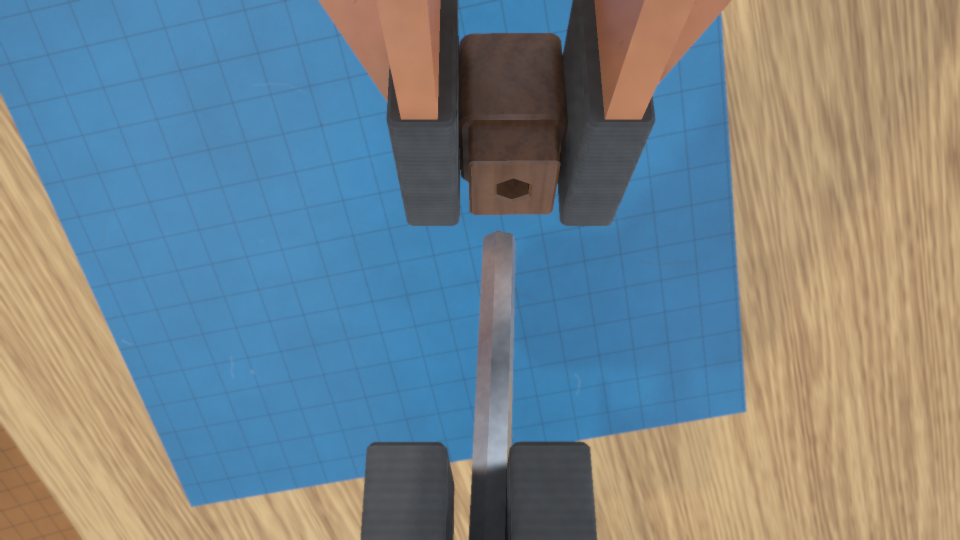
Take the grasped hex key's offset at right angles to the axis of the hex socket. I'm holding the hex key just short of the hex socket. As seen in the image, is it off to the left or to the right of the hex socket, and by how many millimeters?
To the left, 2 mm

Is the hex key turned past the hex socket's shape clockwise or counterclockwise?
counterclockwise

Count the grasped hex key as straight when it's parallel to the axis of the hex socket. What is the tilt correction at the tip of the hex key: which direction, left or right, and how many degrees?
Left, 3°

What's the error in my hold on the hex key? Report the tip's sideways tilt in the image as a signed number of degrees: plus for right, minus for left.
3°
